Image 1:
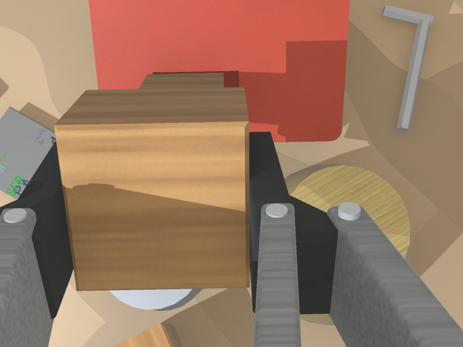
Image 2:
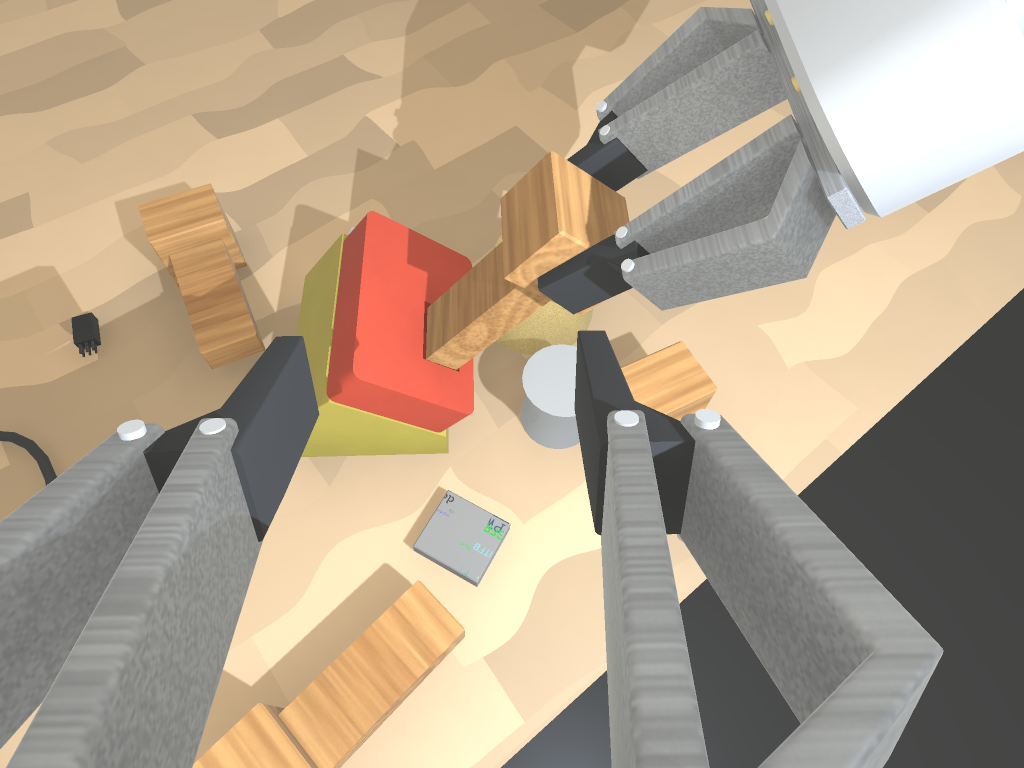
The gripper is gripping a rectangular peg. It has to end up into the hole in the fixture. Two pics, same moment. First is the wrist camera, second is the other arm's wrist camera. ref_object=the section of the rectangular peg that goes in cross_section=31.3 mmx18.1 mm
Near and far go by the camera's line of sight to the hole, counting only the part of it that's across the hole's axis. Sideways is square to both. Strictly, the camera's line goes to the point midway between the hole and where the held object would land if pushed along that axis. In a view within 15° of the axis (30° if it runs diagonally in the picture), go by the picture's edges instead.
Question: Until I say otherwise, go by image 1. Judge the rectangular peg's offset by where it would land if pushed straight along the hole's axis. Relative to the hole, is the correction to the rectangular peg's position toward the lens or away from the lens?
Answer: Away from the lens
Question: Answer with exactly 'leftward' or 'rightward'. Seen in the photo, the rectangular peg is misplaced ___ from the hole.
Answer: leftward
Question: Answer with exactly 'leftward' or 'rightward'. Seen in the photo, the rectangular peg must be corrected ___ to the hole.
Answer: rightward
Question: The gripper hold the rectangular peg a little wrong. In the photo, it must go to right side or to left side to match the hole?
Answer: Right side
